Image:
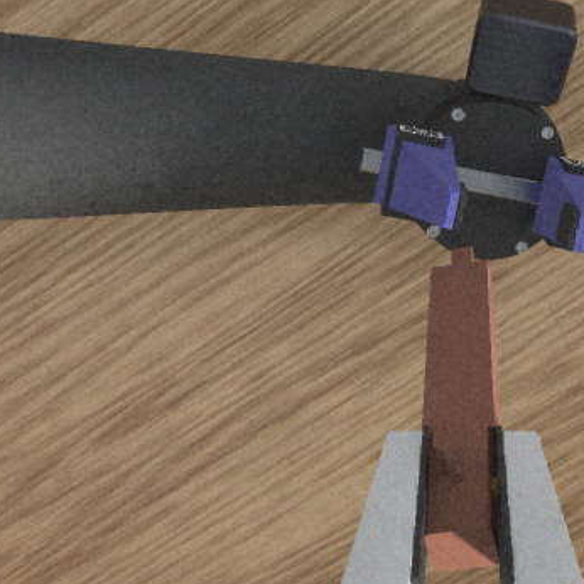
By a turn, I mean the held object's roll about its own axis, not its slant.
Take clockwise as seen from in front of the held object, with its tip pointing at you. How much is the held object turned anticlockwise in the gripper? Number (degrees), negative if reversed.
-10
